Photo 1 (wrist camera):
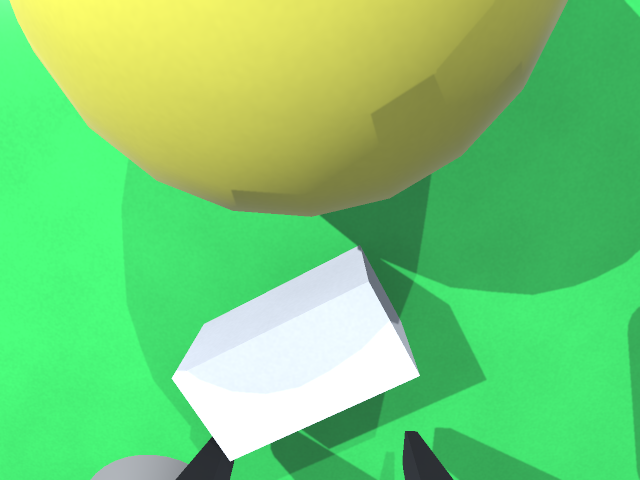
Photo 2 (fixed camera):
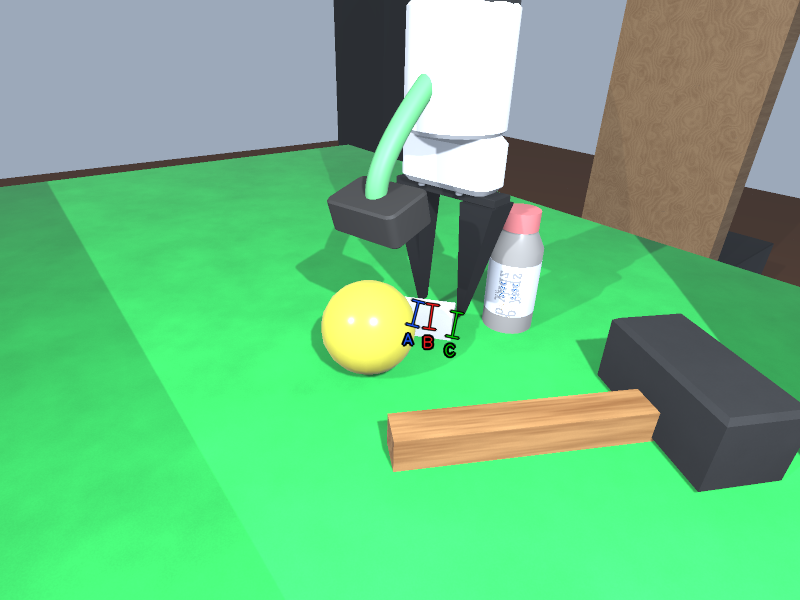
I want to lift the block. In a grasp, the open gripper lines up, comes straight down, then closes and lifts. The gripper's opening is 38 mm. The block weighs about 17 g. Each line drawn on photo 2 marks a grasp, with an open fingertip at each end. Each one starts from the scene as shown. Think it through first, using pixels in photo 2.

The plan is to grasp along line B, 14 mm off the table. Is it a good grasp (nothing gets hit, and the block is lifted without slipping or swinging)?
Open fingertips: [429, 328] and [432, 304]
Way in: clear.
The fingers overlap it by 8 mm from their tips.
Width at the pads: 21 mm
Once gripped, the pads press on it head-on.
Weight: about 17 g
Center of mass: [427, 318], 3 mm horizontally from the middle of where it's gripped
The pads can hold that.
Answer: Yes

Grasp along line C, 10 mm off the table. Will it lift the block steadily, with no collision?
Open fingertips: [452, 336] and [457, 312]
Way in: clear.
The fingers overlap it by 13 mm from their tips.
Width at the pads: 20 mm
Once gripped, the pads press on it head-on.
Weight: about 17 g
Center of mass: [427, 318], 20 mm horizontally from the middle of where it's gripped
The pads can hold that.
Answer: Yes.
